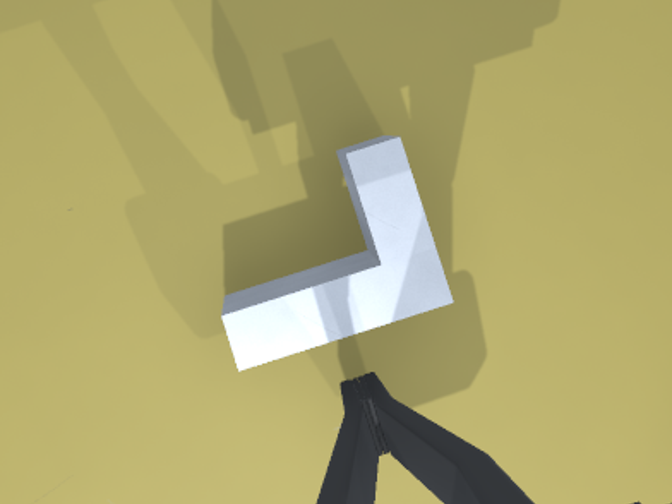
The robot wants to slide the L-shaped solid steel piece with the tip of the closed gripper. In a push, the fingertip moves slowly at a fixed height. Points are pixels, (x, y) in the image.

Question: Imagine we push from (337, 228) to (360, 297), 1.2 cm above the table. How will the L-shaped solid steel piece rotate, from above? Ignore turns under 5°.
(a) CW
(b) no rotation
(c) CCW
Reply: b
